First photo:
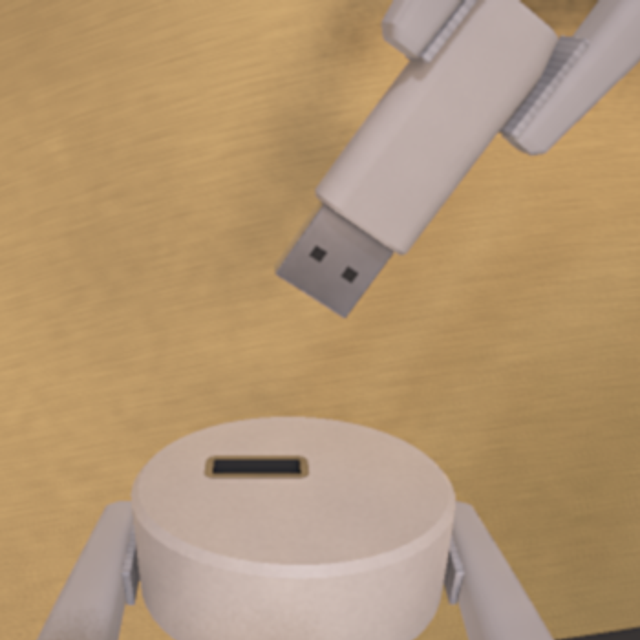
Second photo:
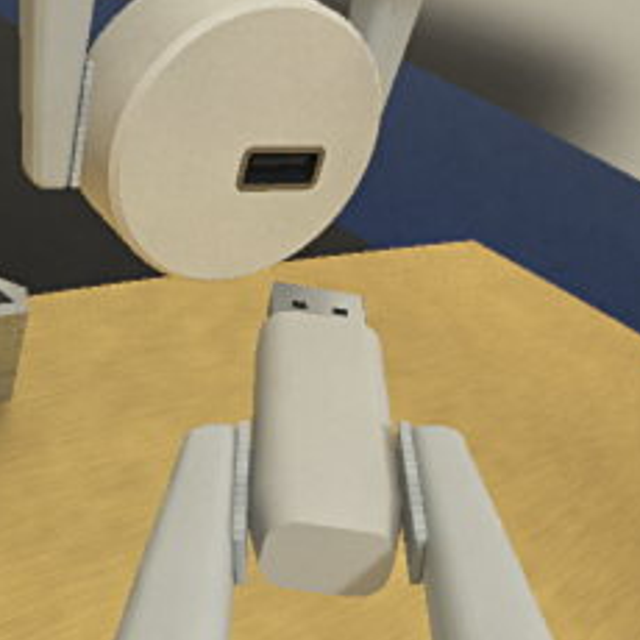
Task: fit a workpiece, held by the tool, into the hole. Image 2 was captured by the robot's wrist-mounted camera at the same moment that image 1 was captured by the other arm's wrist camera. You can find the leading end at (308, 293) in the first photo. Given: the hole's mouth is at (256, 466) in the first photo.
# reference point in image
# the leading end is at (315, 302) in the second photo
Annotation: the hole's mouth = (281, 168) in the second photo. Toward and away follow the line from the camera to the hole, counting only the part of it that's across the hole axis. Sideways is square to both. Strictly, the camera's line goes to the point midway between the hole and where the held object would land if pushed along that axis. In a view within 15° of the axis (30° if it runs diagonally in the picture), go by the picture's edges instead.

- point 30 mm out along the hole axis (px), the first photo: (255, 257)
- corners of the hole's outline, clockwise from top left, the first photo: (213, 459), (300, 458), (301, 475), (211, 475)
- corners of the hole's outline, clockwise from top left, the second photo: (249, 153), (320, 152), (311, 183), (241, 185)
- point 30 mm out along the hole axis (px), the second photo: (404, 270)
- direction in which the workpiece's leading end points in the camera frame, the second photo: [0.00, -0.58, 0.81]
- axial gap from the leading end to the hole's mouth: 23.4 mm
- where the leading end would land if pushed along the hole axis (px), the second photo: (227, 220)
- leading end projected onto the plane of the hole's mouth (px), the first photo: (305, 442)
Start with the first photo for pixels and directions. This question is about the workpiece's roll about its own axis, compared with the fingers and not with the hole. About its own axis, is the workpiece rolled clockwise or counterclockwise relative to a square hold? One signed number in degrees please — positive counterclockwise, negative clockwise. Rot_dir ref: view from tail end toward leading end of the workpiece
-11
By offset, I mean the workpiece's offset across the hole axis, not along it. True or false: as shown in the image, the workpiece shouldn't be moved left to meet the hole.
False
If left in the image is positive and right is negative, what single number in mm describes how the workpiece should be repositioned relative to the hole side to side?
+7.1 mm
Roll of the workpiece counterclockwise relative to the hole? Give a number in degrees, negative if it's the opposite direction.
+3
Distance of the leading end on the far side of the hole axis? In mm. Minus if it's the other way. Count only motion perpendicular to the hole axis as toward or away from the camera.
+8.4
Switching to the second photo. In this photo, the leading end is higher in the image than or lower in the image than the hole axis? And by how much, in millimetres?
lower, 10.9 mm
